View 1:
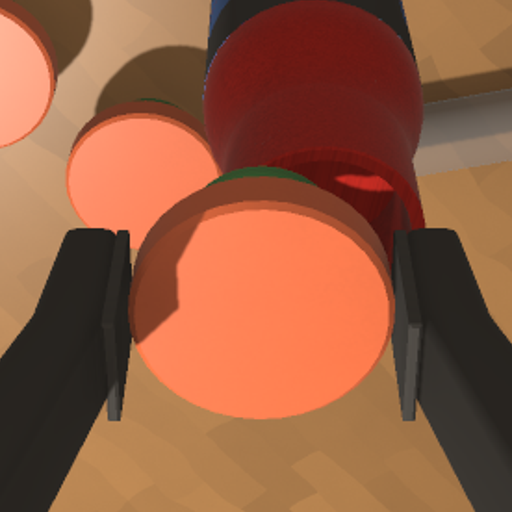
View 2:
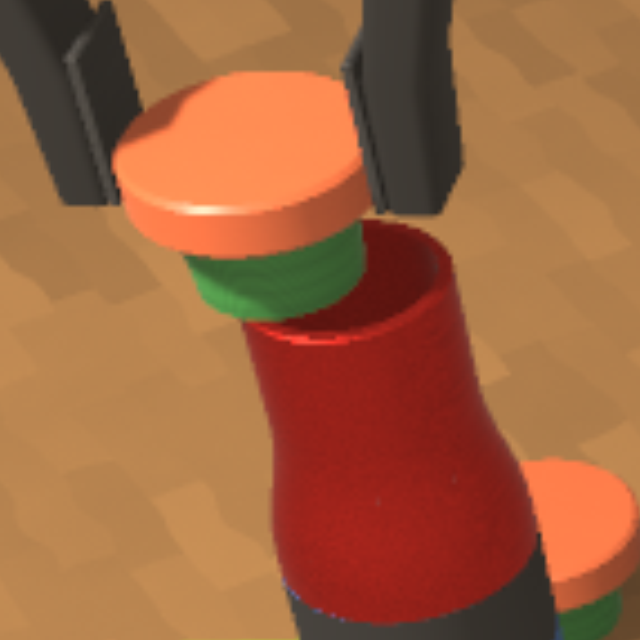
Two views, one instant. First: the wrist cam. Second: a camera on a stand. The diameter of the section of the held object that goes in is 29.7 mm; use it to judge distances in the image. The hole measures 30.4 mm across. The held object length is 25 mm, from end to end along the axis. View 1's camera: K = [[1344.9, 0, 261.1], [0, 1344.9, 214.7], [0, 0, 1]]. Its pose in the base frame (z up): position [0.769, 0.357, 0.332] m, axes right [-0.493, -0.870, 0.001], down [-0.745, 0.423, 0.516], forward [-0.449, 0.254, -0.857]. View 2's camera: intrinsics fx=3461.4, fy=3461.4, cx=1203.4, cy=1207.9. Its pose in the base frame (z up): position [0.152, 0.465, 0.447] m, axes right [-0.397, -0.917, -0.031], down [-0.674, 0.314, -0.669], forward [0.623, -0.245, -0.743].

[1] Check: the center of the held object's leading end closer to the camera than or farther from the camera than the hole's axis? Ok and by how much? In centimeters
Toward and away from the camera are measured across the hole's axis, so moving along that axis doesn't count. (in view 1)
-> 0.12 cm closer
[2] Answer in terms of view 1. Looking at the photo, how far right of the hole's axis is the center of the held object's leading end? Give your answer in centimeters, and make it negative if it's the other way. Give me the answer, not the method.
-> -1.05
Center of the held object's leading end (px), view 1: (261, 235)
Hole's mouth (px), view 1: (322, 238)
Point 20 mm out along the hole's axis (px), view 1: (327, 305)
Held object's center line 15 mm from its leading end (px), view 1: (261, 284)
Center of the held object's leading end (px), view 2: (281, 272)
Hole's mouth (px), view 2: (343, 278)
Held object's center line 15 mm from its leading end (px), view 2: (260, 190)
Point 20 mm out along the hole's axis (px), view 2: (316, 168)
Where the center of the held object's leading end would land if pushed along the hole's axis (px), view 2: (281, 273)
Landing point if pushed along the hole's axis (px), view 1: (261, 234)
